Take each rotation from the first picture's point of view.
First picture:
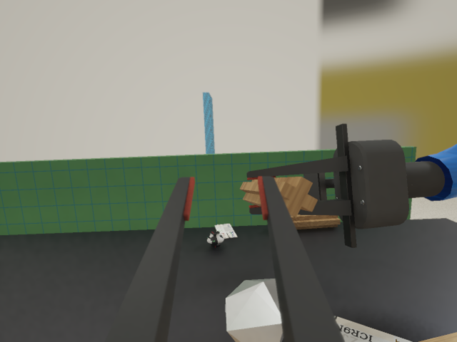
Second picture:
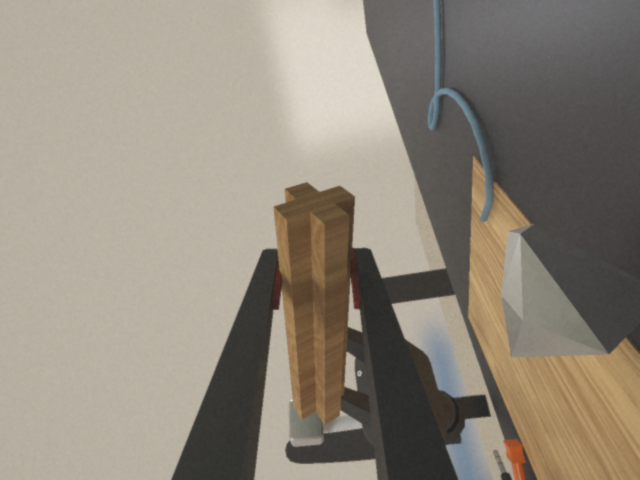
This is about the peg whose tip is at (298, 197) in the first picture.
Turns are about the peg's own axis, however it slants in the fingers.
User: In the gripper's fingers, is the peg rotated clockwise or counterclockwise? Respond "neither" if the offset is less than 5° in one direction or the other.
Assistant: Clockwise
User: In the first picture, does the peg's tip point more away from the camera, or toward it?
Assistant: Toward
